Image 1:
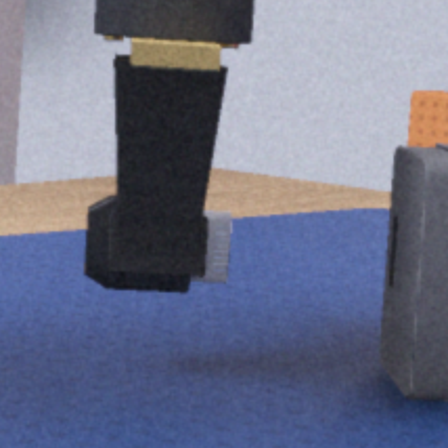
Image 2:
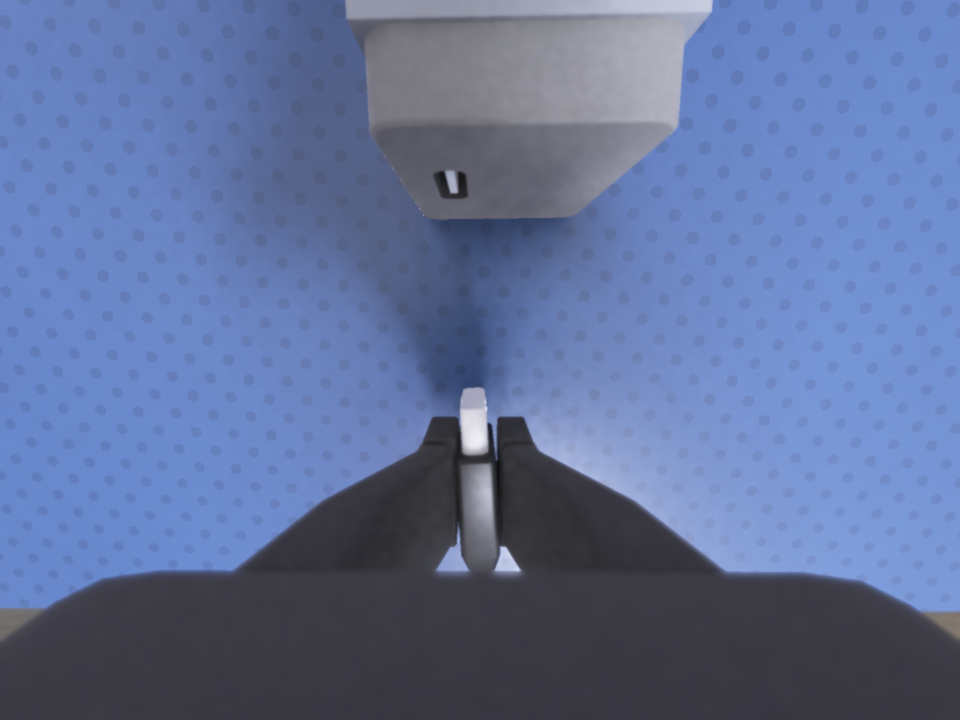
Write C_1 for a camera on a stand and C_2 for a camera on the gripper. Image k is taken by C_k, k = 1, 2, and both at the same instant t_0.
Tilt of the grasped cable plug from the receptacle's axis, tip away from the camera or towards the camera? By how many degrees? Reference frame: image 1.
away, 2°

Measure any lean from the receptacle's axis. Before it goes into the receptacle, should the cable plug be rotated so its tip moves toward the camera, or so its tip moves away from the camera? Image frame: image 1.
It should be rotated so its tip moves toward the camera.

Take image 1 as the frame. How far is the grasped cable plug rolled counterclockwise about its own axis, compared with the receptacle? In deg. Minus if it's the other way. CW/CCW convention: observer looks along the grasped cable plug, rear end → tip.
0

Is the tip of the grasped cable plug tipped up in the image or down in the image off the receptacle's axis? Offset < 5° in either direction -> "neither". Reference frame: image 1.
neither

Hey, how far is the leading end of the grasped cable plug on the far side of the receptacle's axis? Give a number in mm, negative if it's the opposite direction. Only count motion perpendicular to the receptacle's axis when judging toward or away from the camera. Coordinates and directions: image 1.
-3.6

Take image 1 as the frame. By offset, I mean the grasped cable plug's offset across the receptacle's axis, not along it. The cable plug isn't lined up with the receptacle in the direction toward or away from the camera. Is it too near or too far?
Too near
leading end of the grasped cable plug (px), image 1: (228, 247)
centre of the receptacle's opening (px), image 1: (393, 251)
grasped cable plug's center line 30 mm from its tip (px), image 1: (114, 241)
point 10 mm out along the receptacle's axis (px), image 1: (356, 249)
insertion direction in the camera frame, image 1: [1.00, 0.06, 0.08]
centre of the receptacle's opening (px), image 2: (452, 186)
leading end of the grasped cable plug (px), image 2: (473, 397)
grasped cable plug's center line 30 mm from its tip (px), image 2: (480, 518)
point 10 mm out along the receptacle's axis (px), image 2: (453, 237)
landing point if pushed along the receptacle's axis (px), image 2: (470, 187)
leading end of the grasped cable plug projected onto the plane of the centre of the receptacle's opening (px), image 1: (395, 256)

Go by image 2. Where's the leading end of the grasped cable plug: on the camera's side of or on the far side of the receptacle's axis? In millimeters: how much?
far side, 0.6 mm
